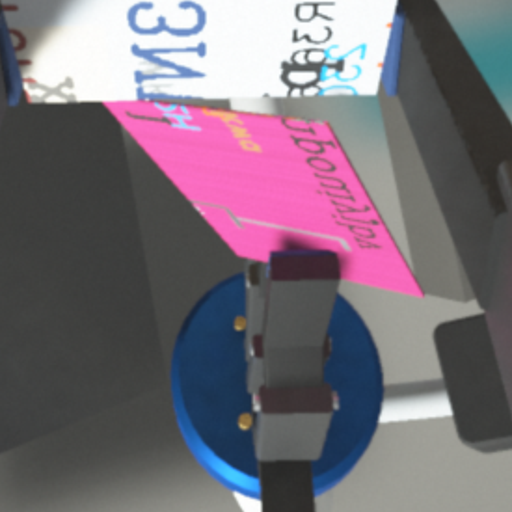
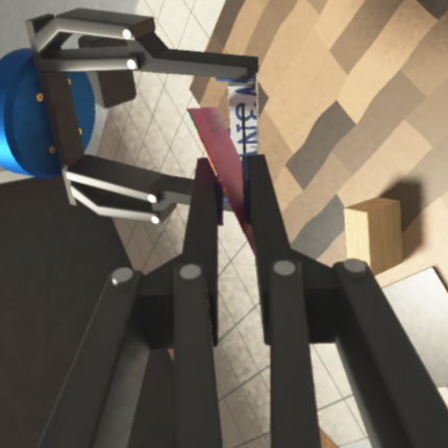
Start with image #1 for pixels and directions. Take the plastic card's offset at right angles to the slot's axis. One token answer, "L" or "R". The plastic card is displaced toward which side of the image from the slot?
R
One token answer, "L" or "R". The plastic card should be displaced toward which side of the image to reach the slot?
L
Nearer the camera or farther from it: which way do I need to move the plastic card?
Farther from it.
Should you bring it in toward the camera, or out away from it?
Out away from it
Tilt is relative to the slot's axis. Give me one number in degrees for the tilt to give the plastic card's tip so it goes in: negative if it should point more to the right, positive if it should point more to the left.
-22°
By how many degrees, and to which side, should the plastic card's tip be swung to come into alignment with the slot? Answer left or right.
22 degrees, right
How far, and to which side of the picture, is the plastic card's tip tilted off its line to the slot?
22° to the left
